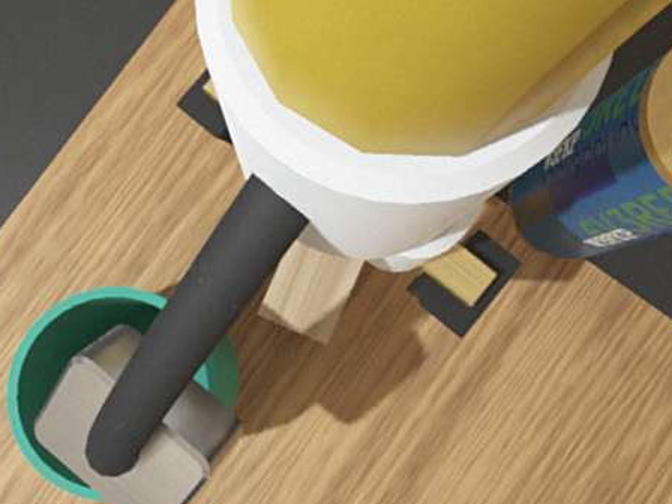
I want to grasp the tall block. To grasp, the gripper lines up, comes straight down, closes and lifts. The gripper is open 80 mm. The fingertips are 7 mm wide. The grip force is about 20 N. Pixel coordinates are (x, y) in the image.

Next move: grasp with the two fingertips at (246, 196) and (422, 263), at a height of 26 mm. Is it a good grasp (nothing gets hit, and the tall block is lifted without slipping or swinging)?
Yes.
